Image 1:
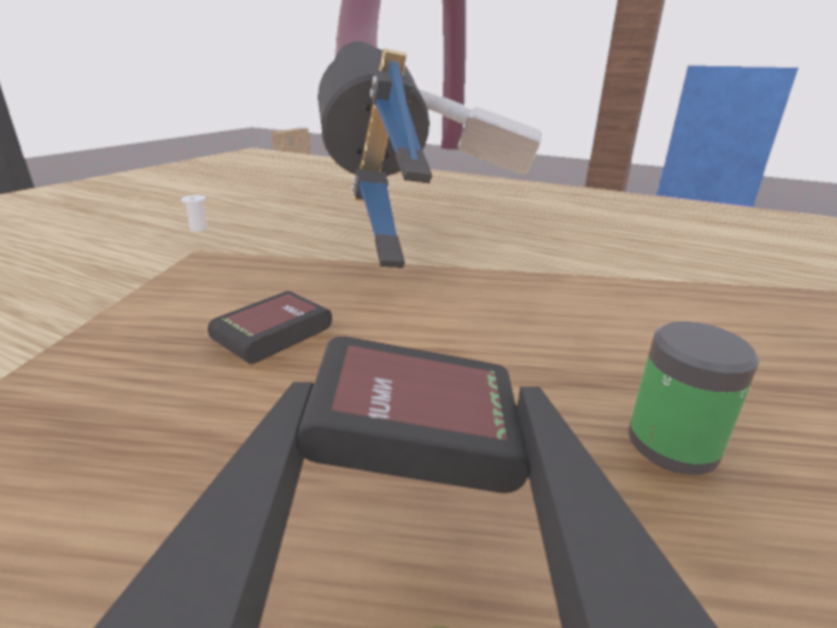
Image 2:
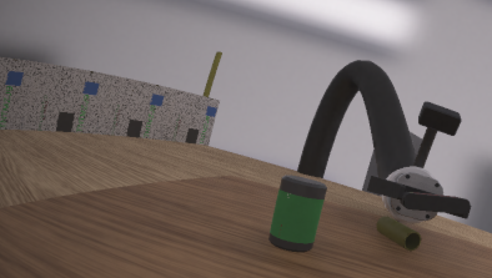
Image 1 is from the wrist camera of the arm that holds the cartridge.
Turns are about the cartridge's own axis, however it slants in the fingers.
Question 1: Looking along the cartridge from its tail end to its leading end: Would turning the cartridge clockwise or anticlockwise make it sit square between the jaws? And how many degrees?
anticlockwise, 11°

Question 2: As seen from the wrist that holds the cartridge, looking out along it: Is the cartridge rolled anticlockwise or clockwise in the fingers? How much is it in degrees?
clockwise, 11°

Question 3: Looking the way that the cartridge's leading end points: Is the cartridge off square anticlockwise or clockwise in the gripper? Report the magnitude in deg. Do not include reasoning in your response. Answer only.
clockwise, 11°

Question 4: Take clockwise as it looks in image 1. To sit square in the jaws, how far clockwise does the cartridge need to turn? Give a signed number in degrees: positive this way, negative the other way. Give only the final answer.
-11
